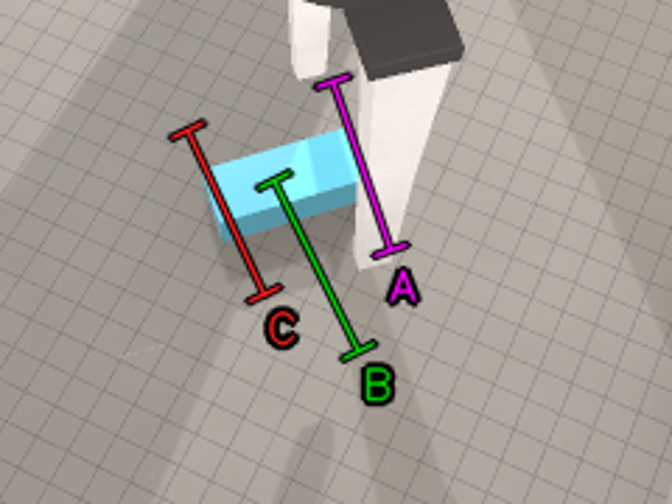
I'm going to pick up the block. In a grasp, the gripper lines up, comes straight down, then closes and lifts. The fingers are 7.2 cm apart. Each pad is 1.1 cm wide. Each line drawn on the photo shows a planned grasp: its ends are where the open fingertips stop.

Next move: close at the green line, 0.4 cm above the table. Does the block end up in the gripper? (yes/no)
no
